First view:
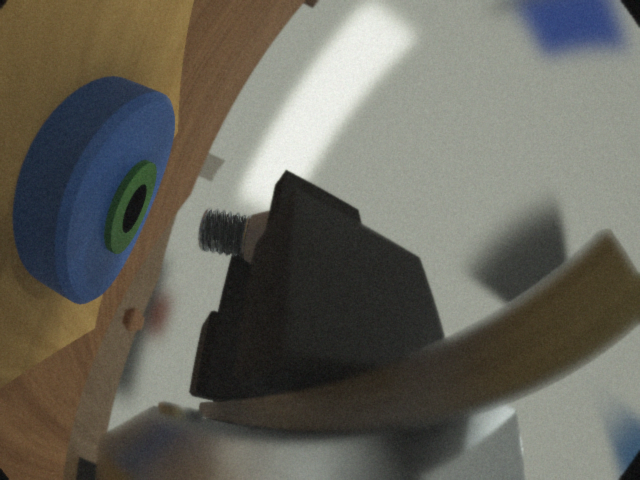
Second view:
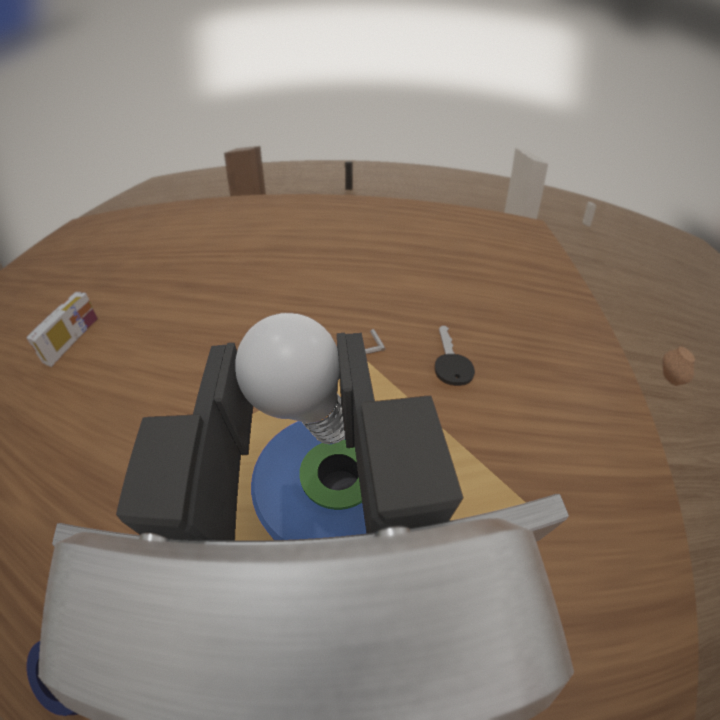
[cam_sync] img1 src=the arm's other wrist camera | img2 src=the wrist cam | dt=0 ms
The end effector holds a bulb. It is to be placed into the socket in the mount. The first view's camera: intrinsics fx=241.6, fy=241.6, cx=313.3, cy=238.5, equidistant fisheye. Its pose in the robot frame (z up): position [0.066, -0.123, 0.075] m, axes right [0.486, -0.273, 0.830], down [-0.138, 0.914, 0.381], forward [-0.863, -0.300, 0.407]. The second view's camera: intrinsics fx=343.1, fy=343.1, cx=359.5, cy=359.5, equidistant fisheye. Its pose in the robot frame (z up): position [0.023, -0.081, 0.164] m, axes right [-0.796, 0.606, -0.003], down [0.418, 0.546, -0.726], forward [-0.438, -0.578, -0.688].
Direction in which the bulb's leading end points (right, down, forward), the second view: [0.34, 0.64, 0.69]
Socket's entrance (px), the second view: (338, 471)

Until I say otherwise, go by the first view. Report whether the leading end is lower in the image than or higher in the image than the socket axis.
Higher

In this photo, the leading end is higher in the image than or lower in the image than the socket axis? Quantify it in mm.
3.1 mm higher
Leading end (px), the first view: (205, 229)
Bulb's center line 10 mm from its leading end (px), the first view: (235, 234)

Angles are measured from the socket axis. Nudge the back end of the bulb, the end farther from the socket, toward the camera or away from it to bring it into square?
Away from it

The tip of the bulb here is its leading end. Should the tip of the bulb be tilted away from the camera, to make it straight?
No
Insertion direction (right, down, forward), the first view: [-0.83, -0.38, -0.41]
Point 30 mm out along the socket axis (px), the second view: (332, 424)

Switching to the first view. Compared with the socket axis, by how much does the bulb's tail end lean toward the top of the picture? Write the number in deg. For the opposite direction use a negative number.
12
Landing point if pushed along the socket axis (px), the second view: (337, 461)
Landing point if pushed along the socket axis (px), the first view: (141, 200)
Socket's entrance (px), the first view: (134, 208)

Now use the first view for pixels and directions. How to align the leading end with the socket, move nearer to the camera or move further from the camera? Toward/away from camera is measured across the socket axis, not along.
Nearer
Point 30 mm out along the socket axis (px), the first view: (222, 247)
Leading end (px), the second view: (334, 426)
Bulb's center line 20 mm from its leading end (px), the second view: (305, 390)
